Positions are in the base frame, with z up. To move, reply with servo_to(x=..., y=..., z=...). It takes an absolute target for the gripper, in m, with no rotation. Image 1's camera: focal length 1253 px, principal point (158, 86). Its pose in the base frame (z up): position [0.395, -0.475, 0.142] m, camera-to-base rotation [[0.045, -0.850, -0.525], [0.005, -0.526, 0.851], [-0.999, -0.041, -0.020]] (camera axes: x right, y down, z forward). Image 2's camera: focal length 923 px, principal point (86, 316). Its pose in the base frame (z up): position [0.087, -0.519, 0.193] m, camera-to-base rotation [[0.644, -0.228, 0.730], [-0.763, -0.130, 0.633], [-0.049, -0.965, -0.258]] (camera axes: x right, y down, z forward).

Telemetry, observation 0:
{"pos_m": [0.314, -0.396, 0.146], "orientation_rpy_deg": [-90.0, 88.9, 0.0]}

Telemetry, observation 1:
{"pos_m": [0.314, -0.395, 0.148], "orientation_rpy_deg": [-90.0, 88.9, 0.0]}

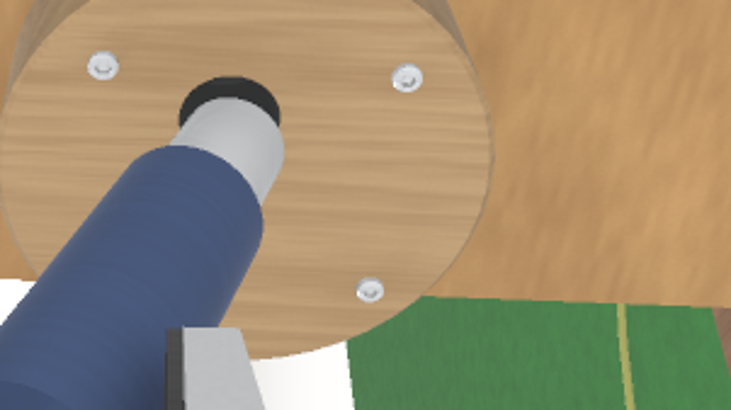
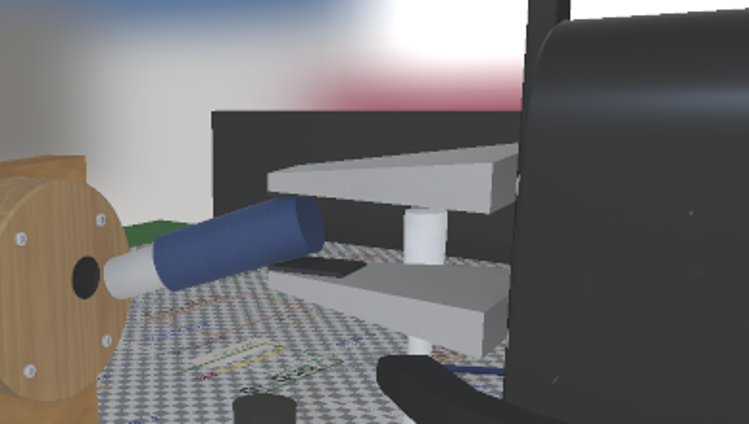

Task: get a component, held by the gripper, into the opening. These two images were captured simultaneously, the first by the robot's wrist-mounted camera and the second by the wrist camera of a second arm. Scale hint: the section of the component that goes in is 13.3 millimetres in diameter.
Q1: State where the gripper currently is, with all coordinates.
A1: [0.314, -0.395, 0.148]
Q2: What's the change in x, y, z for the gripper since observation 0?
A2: [0.000, 0.001, 0.002]
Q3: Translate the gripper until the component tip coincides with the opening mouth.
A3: servo_to(x=0.311, y=-0.385, z=0.148)
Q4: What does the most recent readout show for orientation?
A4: [-90.0, 88.9, 0.0]
